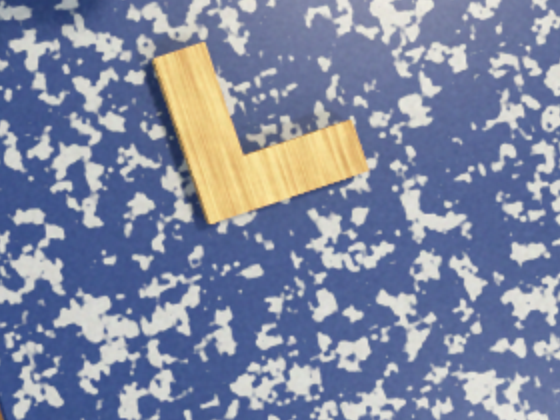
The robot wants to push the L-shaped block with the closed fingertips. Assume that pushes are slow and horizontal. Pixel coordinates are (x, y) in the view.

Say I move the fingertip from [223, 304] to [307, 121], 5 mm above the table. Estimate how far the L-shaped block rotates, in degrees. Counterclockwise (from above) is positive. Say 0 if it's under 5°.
33
